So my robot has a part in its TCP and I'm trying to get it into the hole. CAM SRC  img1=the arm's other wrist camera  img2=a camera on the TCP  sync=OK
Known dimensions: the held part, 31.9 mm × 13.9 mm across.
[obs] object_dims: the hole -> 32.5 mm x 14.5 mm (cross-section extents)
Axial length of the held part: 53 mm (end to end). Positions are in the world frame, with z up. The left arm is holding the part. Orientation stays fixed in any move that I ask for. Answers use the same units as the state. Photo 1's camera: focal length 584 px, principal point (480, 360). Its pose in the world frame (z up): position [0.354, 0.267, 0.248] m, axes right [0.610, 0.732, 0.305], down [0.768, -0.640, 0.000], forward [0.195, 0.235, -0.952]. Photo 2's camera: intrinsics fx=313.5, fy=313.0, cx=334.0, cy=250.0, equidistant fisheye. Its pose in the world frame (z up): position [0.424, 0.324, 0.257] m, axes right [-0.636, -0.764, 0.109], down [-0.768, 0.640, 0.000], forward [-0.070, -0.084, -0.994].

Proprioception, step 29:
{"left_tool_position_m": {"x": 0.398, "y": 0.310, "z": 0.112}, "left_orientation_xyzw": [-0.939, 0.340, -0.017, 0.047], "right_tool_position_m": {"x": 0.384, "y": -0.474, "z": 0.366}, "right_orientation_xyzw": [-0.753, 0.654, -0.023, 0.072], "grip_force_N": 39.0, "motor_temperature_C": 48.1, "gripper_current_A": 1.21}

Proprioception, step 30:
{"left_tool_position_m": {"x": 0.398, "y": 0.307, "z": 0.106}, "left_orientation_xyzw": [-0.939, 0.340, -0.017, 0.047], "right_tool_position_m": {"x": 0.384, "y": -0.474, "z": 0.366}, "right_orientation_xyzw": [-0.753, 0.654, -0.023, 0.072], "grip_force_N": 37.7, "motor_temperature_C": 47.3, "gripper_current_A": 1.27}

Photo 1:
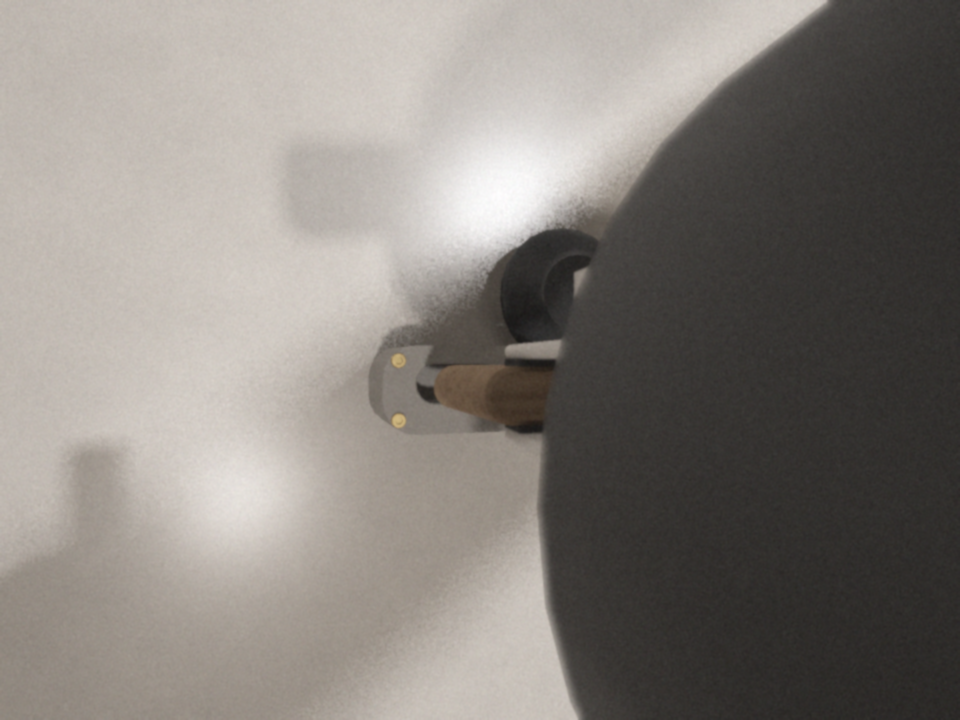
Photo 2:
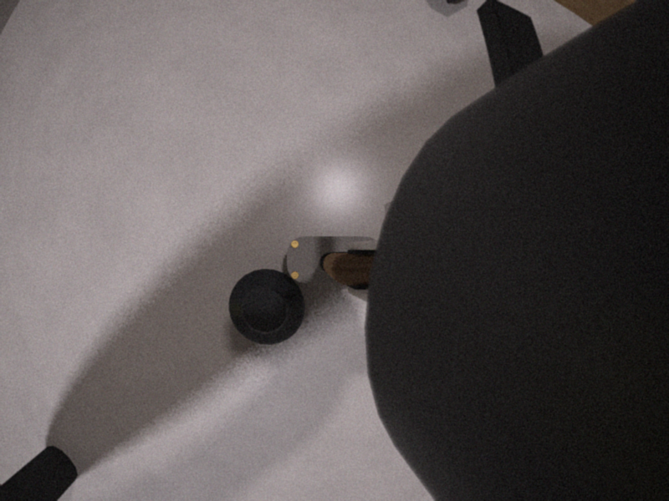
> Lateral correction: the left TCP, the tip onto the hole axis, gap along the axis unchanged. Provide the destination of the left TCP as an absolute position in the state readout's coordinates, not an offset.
{"x": 0.398, "y": 0.307, "z": 0.106}
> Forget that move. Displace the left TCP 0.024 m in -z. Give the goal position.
{"x": 0.398, "y": 0.307, "z": 0.082}
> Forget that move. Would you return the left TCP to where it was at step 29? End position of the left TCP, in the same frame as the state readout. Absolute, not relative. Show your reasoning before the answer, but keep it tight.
Now at {"x": 0.398, "y": 0.307, "z": 0.106}
Move by {"x": 0.000, "y": 0.003, "z": 0.006}
x: 0.398 + 0.000 = 0.398
y: 0.307 + 0.003 = 0.310
z: 0.106 + 0.006 = 0.112
=> {"x": 0.398, "y": 0.310, "z": 0.112}
